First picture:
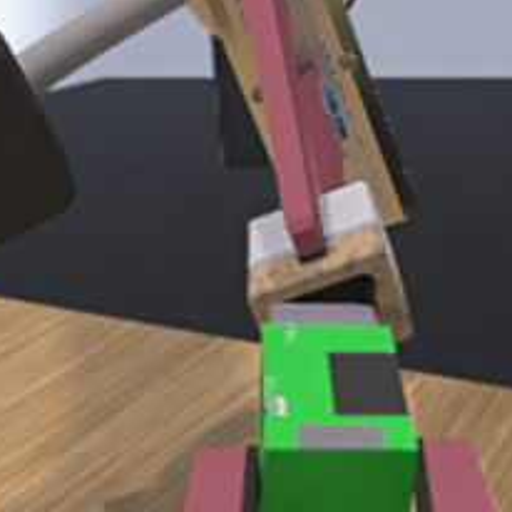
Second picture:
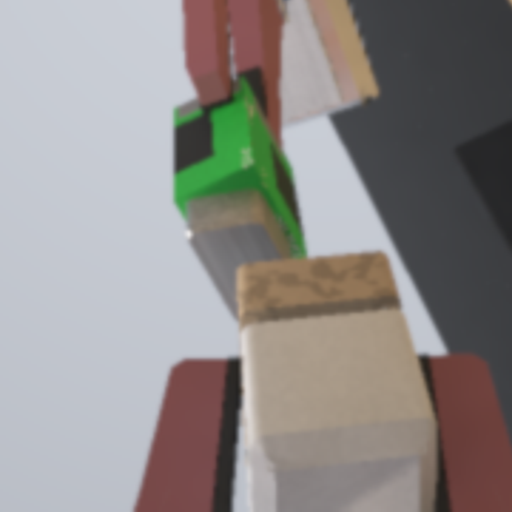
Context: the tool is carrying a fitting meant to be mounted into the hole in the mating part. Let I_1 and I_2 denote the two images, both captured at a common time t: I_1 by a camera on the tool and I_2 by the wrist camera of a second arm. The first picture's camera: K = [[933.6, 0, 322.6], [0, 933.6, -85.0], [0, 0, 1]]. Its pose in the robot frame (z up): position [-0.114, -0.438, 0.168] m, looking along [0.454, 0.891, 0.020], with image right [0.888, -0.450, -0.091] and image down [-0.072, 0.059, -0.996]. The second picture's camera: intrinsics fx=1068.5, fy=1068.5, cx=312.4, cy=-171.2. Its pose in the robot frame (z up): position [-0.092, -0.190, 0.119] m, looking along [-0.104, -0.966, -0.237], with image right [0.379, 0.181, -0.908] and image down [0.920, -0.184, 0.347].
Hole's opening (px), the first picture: (332, 317)
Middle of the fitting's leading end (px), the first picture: (320, 332)
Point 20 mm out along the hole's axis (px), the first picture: (345, 411)
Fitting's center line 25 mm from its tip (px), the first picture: (336, 473)
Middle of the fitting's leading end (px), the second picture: (245, 267)
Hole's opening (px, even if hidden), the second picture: (314, 341)
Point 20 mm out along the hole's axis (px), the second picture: (295, 224)
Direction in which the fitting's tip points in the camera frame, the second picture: [0.12, 0.27, -0.96]
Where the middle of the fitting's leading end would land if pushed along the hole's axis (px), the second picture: (252, 343)
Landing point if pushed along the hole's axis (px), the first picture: (314, 281)

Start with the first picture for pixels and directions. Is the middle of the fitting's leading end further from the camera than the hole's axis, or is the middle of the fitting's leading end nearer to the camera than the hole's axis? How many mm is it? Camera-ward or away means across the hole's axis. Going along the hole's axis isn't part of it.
Nearer, 6.4 mm

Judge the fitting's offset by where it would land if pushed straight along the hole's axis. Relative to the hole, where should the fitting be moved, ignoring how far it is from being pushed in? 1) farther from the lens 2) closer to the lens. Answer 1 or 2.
1

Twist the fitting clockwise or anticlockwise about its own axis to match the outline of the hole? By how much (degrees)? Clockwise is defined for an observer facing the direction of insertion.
Anticlockwise, 23°

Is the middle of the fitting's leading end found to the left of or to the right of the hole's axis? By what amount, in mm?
Left, 2.0 mm

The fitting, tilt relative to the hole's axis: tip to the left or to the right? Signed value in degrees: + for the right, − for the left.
0

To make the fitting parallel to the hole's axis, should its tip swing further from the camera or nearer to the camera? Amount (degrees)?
0°
